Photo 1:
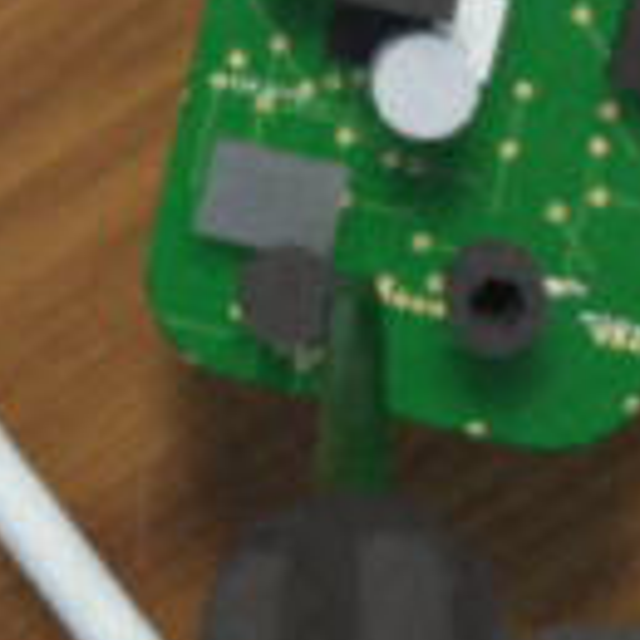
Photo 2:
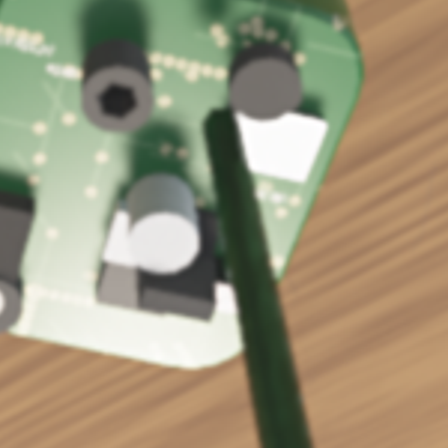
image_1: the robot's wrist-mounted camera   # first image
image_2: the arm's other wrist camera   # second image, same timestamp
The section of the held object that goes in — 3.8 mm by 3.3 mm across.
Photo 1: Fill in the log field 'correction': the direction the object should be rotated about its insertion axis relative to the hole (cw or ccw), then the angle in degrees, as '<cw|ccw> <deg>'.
cw 17
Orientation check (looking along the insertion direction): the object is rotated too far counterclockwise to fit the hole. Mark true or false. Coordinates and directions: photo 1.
True
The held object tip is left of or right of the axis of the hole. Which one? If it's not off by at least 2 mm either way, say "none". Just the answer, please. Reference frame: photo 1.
left
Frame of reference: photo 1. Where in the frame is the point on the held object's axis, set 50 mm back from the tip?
[353, 509]
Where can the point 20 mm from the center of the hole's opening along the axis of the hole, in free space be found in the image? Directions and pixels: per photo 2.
[122, 222]
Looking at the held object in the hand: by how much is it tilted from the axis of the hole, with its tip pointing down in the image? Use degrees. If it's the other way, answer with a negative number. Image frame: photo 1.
0
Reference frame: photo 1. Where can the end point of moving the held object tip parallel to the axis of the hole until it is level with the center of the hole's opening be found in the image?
[353, 289]
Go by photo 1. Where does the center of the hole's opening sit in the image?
[497, 304]
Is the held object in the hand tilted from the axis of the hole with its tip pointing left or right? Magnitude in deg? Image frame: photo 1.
right, 2 degrees
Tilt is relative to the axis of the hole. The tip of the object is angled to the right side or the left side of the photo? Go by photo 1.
It is angled to the right side.
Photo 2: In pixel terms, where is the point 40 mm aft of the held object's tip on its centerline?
[277, 404]
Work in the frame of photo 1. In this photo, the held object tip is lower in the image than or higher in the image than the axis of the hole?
higher
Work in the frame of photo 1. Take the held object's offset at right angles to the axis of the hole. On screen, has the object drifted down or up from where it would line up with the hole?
Up
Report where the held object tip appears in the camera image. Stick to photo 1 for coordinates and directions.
[354, 294]
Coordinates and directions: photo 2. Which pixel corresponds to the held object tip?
[220, 121]
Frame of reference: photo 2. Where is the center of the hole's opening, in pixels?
[117, 101]
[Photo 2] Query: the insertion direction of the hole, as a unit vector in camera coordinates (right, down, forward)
[-0.01, -0.64, 0.77]
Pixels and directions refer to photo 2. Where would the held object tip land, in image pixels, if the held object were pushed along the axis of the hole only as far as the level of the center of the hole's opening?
[219, 111]
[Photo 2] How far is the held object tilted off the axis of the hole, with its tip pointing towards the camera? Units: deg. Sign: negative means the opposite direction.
0
